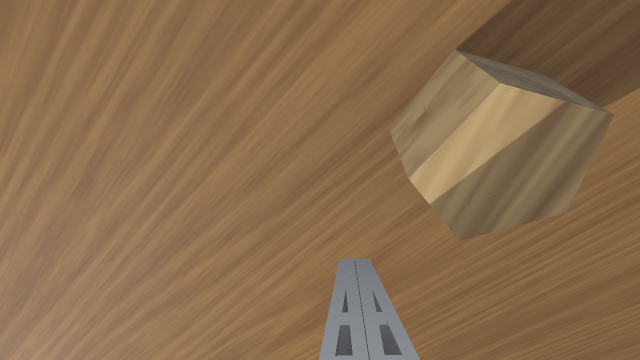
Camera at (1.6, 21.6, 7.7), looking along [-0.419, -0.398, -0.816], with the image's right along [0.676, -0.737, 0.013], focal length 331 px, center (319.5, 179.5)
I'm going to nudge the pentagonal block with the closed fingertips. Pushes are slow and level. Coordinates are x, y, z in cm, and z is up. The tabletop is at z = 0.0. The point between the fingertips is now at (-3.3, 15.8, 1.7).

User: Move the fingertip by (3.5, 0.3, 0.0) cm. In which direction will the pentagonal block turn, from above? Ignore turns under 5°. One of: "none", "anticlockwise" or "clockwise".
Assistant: none

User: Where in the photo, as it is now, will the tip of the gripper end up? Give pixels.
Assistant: (450, 195)

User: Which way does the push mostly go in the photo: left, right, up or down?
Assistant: right

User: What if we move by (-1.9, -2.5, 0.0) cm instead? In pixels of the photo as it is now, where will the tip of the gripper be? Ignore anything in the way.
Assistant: (364, 335)

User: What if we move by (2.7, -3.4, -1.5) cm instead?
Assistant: (481, 241)
